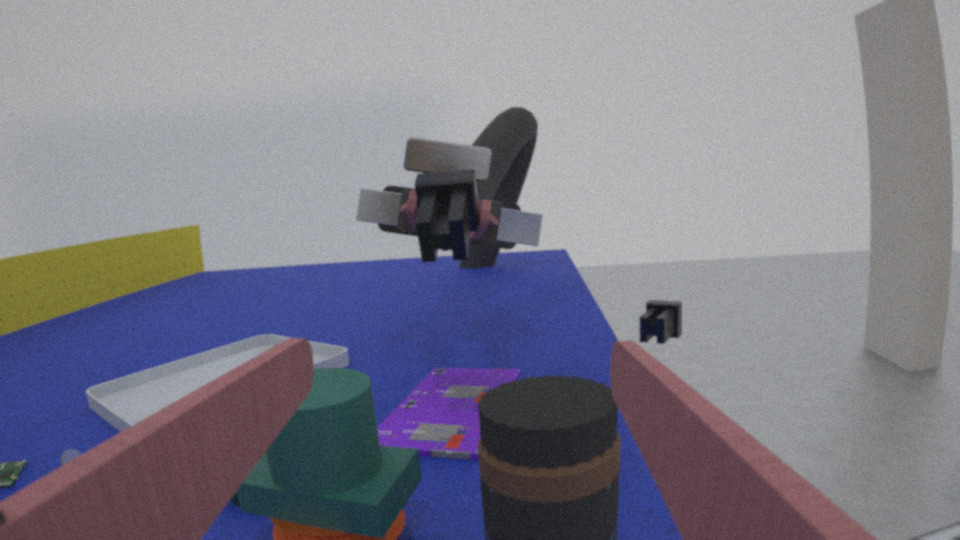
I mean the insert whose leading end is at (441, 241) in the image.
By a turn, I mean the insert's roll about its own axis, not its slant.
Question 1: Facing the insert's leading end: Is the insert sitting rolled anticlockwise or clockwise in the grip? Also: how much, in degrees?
14° anticlockwise
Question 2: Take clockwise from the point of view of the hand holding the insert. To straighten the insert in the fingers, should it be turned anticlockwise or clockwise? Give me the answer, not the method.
anticlockwise
